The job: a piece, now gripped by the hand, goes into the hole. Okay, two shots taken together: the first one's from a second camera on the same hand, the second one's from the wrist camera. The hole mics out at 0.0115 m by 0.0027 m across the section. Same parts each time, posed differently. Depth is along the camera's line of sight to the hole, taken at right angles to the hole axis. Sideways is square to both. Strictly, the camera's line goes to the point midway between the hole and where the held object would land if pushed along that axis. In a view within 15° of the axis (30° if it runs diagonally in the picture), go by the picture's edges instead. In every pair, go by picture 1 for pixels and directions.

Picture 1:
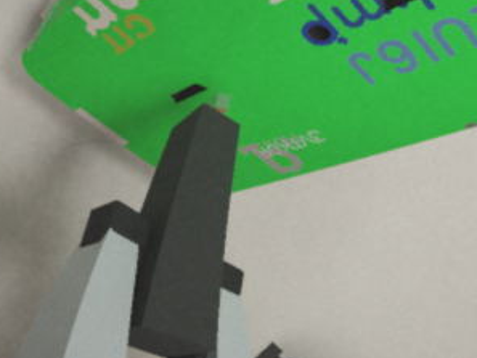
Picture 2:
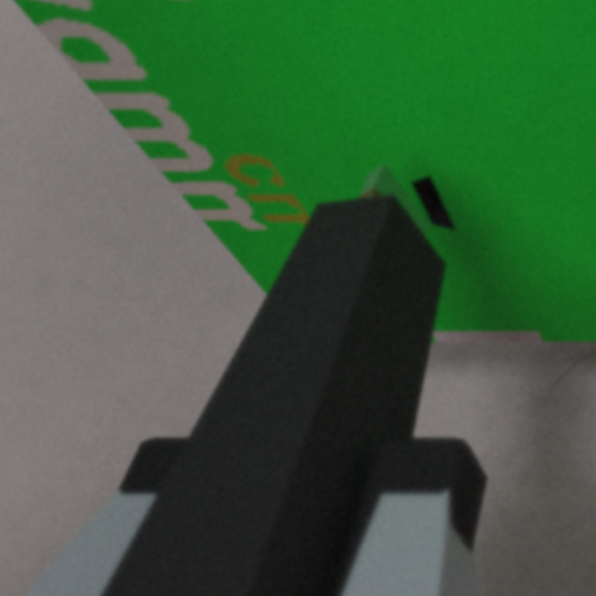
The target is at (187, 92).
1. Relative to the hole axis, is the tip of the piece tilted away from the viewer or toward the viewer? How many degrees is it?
3 deg away
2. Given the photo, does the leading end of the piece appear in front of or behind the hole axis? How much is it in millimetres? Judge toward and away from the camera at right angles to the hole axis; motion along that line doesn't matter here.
8.5 mm in front
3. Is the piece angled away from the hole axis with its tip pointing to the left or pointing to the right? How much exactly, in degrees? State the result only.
2 deg left
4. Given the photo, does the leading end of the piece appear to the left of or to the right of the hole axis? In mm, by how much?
5.5 mm right
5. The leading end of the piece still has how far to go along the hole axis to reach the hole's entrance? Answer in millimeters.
6.0 mm

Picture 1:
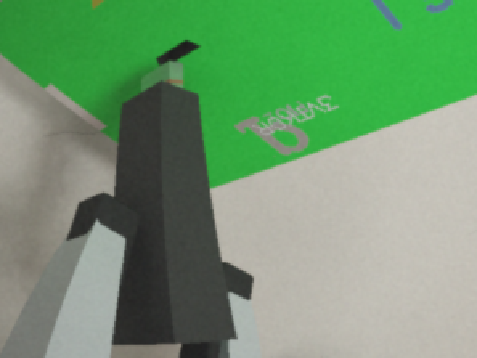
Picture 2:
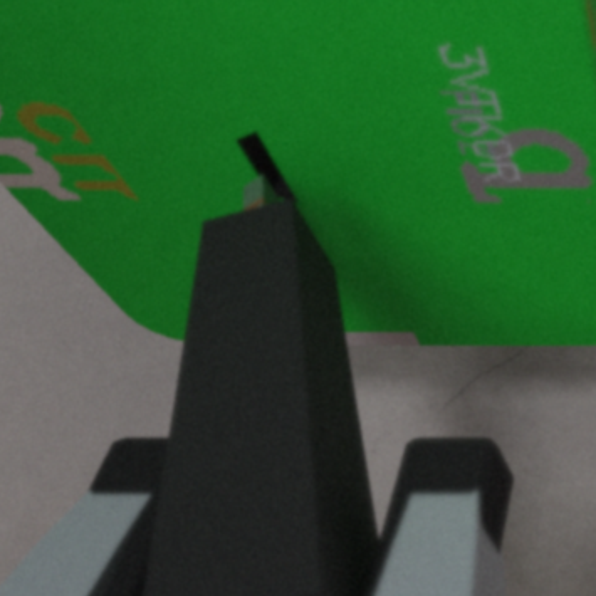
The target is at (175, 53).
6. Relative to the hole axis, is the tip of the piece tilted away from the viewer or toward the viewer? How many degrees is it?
9 deg toward
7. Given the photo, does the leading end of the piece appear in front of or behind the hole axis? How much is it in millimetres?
3.2 mm behind
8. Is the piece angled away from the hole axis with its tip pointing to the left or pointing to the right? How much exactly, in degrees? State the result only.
18 deg left
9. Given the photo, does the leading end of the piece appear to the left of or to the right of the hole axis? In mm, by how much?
1.5 mm left
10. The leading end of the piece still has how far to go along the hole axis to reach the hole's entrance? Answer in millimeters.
2.4 mm

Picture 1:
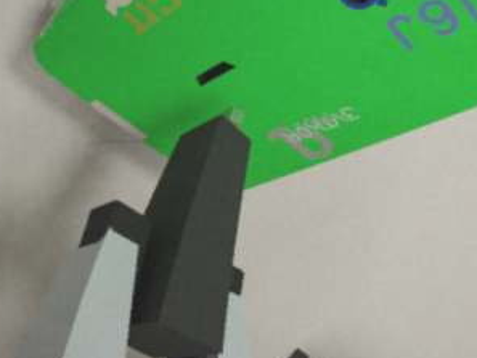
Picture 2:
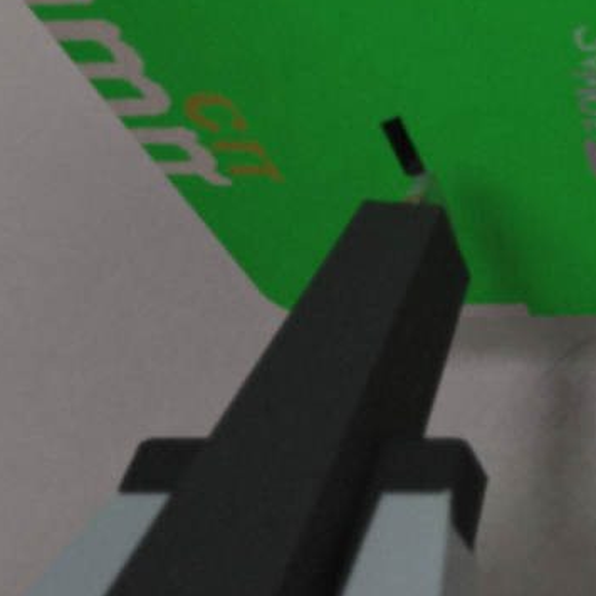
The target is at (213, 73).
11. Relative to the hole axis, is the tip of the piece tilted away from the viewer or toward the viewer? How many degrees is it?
5 deg away
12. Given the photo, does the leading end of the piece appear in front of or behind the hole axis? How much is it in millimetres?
3.2 mm behind
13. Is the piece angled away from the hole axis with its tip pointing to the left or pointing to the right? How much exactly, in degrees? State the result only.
3 deg right
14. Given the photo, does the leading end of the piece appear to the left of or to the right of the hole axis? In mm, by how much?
4.3 mm right
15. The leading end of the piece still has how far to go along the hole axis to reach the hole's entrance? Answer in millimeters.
7.3 mm

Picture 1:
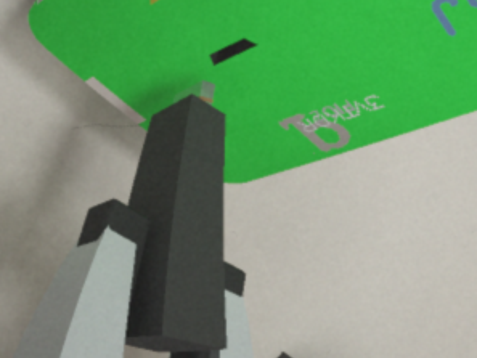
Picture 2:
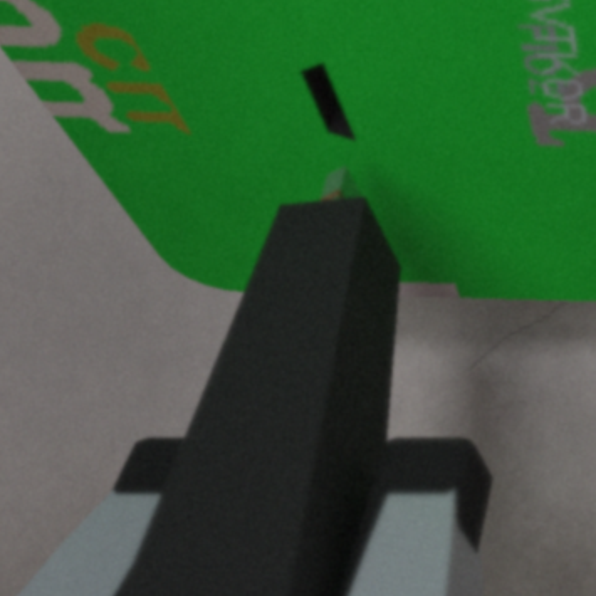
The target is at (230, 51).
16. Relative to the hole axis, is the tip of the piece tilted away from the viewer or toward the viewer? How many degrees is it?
4 deg toward
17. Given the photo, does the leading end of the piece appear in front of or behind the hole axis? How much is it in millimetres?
8.7 mm behind
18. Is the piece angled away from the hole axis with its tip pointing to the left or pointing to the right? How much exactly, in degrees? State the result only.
7 deg left
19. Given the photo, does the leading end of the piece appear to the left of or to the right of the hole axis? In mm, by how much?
4.5 mm left
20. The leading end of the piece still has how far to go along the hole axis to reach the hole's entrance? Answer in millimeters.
4.7 mm

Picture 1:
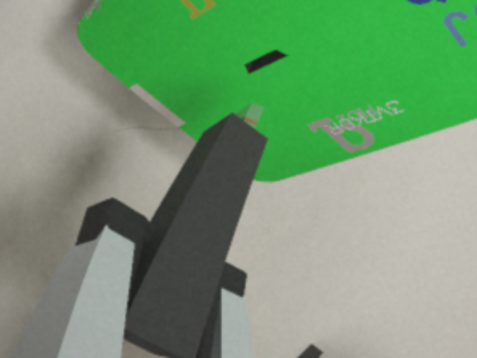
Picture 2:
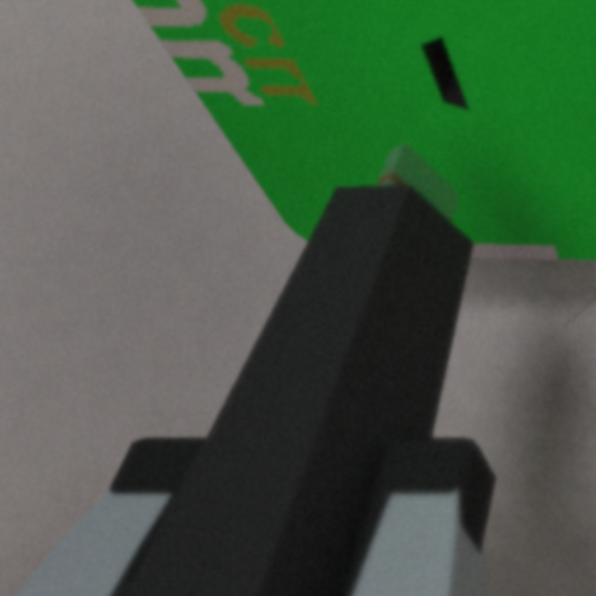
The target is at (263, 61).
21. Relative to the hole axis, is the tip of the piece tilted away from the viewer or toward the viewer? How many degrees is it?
4 deg toward
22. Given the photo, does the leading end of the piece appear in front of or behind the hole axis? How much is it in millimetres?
1.6 mm behind
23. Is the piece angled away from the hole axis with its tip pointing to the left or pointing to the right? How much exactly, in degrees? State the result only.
9 deg right
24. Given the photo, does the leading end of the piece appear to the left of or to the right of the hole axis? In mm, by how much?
0.4 mm left
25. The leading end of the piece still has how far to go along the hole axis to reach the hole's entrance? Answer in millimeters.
12.4 mm

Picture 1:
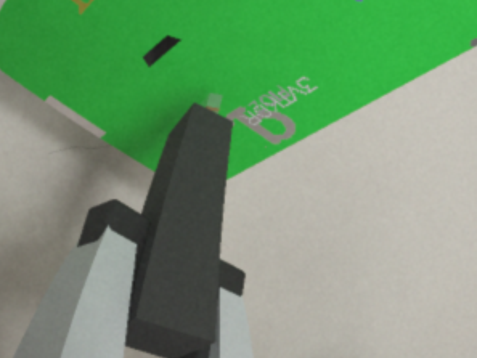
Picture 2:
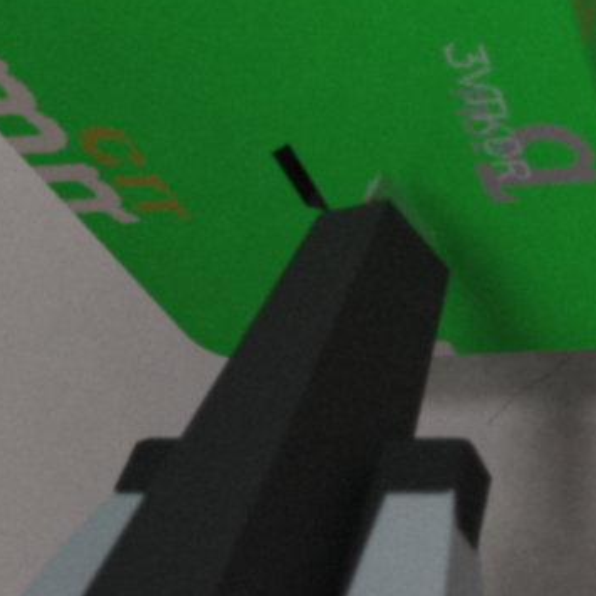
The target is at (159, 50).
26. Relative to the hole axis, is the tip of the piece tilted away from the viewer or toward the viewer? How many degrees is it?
0 deg
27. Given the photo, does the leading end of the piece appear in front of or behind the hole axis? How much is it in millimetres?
5.8 mm behind
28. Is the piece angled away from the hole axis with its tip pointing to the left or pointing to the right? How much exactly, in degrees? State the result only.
0 deg
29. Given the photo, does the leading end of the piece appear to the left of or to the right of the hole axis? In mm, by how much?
12.0 mm right
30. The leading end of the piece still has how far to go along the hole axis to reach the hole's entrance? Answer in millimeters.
4.6 mm
